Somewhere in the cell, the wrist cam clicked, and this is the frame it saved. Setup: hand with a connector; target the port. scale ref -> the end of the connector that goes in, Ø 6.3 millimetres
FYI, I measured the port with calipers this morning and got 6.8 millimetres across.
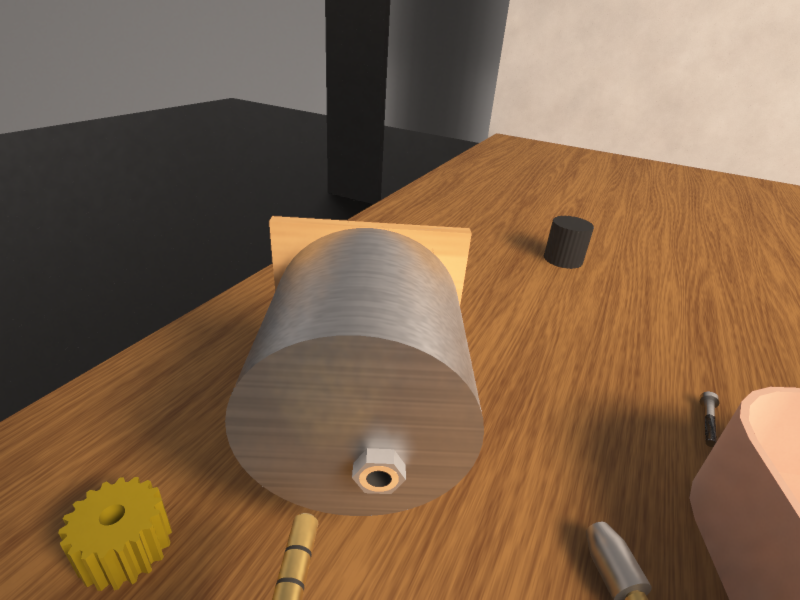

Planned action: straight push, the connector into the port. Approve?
No. Swing the connector's back end 3.3° right, pivoting on its leading end. Shift the connector 17.4 mm right and 6.5 mm toward the camera. Then push it straight in.
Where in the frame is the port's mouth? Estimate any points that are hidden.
[379, 478]
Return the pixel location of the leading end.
[306, 518]
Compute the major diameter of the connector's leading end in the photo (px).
18 px
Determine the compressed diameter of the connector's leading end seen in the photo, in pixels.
11 px
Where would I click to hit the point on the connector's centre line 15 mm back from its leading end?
[292, 578]
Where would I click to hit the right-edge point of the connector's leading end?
[315, 519]
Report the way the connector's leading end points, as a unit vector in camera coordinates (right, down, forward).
[0.05, -0.50, 0.86]
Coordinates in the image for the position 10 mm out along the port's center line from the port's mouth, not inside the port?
[377, 513]
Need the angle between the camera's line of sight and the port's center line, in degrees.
52.8°
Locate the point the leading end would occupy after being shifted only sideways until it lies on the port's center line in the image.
[377, 508]
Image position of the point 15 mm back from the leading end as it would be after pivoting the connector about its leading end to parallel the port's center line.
[295, 579]
